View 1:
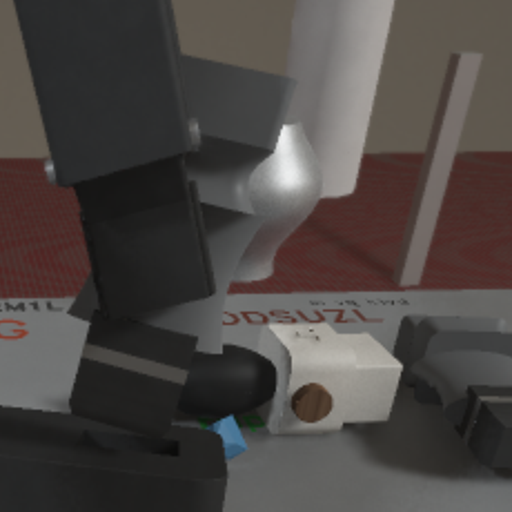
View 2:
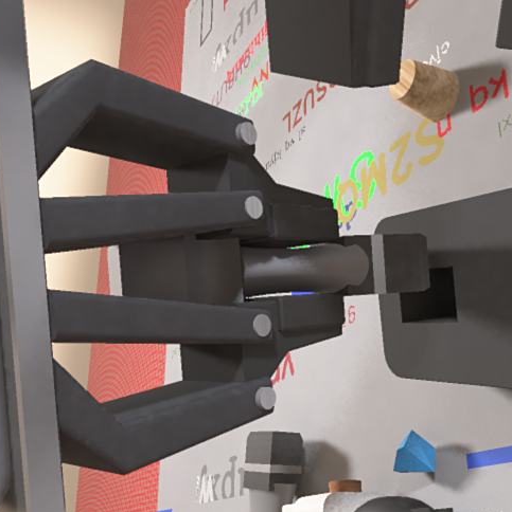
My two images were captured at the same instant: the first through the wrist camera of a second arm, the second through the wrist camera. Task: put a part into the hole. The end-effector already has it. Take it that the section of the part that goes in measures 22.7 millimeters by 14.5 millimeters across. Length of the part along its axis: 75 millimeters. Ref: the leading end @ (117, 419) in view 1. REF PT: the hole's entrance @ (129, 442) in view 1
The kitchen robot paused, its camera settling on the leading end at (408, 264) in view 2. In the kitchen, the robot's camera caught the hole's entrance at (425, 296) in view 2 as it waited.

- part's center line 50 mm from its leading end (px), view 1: (183, 196)
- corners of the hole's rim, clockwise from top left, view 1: (84, 429), (179, 440), (178, 456), (76, 444)
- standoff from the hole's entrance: 7 mm
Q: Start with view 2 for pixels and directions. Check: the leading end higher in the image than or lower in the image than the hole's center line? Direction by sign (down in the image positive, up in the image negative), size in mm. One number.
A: -9
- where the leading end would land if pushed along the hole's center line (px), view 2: (429, 263)
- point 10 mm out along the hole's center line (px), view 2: (397, 299)
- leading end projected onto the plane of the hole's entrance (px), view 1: (114, 450)
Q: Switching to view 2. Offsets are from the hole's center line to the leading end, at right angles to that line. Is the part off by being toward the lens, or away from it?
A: Toward the lens, 3 mm.
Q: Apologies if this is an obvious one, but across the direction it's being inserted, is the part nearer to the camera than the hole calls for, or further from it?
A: nearer
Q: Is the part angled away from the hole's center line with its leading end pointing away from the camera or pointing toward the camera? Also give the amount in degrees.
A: toward, 10°
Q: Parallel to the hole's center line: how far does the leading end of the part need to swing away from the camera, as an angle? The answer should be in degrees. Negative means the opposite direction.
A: 10
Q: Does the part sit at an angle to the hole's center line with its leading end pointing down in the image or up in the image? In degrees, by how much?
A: down, 2°
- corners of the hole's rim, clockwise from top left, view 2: (397, 271), (452, 265), (457, 322), (402, 323)
